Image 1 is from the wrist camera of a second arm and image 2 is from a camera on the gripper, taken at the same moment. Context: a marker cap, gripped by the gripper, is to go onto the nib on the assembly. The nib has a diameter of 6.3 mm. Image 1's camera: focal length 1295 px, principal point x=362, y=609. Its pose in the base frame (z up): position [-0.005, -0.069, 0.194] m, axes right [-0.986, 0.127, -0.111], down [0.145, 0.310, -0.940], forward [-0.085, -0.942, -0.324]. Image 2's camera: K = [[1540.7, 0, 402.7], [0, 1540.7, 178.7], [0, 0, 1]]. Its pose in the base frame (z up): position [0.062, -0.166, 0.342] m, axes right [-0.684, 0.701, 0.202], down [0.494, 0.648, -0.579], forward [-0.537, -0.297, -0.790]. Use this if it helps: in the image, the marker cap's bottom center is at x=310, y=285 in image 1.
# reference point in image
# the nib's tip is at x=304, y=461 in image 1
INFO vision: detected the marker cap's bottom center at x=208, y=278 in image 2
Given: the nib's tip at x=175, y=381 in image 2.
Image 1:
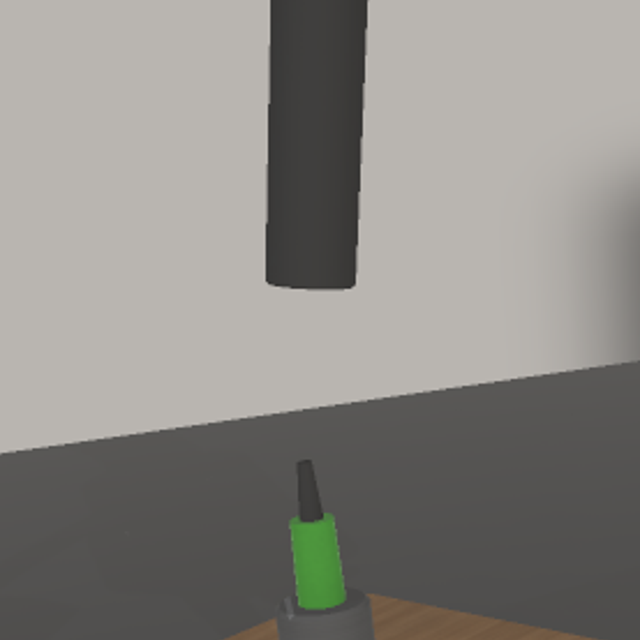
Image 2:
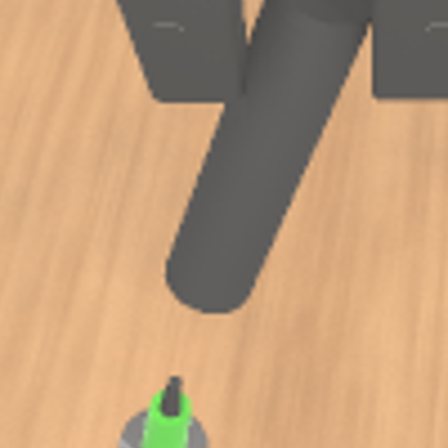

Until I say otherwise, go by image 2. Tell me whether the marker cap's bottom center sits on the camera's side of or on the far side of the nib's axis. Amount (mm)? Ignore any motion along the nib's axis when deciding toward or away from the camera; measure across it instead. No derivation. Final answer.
3.1 mm to the far side

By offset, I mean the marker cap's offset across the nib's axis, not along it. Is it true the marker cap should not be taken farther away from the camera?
Yes
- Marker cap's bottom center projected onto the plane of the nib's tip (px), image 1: x=331, y=457

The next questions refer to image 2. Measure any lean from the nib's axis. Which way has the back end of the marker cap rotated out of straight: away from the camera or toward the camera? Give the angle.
Away from the camera, 6°
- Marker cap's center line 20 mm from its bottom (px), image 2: x=249, y=176
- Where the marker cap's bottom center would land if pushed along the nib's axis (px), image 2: x=192, y=363
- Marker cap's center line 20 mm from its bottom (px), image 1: x=315, y=109
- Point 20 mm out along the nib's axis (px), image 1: x=283, y=301
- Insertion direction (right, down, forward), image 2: [-0.20, 0.58, 0.79]
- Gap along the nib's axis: 21.5 mm

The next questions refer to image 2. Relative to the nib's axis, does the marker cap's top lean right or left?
Right

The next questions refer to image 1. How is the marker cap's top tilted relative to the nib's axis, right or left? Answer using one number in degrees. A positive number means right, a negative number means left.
9

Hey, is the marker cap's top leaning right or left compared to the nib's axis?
Right
